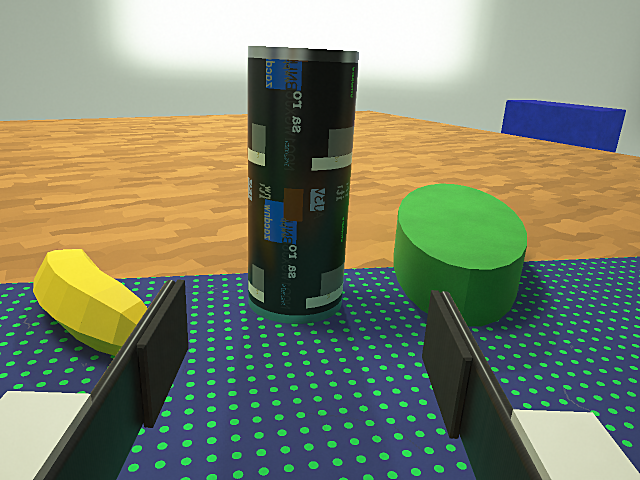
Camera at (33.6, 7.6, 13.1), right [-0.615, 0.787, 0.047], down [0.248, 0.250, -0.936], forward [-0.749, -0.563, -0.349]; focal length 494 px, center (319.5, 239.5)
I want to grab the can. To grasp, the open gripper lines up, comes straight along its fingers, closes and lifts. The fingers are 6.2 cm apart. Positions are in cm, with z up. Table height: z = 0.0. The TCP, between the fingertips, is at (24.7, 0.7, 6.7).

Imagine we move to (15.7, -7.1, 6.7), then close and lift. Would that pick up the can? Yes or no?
No
